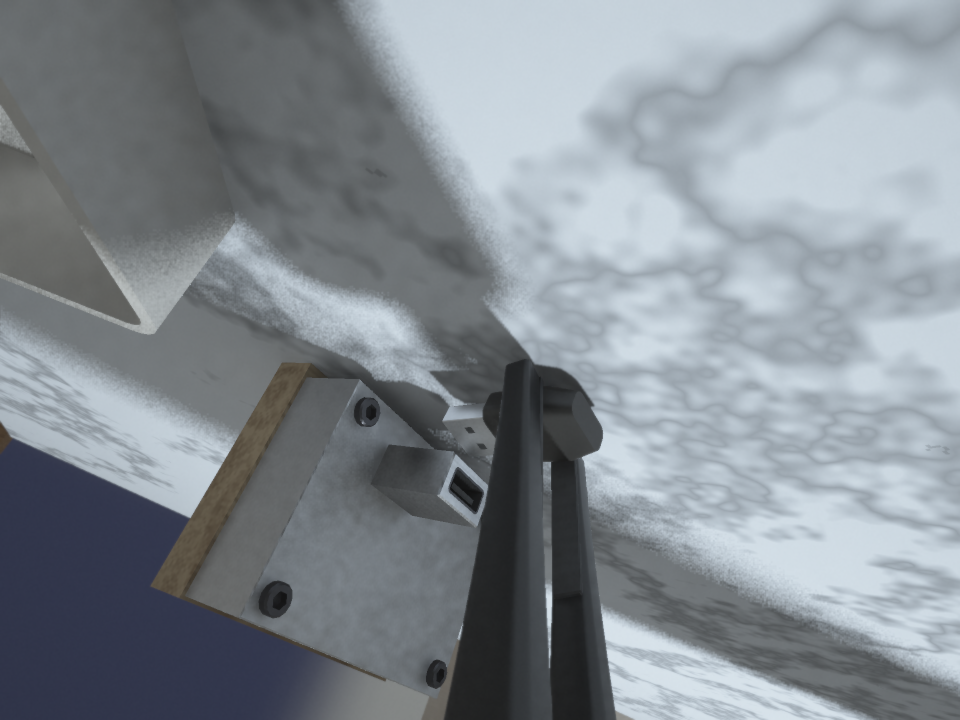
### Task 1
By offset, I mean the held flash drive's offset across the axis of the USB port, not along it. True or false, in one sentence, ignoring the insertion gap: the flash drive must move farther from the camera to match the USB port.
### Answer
True, it must move farther from the camera.
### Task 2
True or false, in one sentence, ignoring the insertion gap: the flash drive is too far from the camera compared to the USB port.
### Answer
False, it is not too far from the camera.
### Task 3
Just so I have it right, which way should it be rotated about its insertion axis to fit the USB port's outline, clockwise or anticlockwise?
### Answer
Anticlockwise
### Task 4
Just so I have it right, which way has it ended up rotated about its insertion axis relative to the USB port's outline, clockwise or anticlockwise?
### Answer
Clockwise
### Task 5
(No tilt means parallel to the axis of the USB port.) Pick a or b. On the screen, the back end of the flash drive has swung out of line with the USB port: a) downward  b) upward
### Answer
b
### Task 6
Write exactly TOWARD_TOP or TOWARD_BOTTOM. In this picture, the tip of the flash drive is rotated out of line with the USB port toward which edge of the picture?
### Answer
TOWARD_BOTTOM
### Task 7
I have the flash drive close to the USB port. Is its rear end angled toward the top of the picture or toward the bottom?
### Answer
Top
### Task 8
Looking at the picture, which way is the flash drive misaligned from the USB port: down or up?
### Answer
Up
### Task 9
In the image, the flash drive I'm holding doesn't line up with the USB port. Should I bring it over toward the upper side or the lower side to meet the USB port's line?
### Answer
lower
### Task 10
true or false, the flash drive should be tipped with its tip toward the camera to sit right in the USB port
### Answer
true
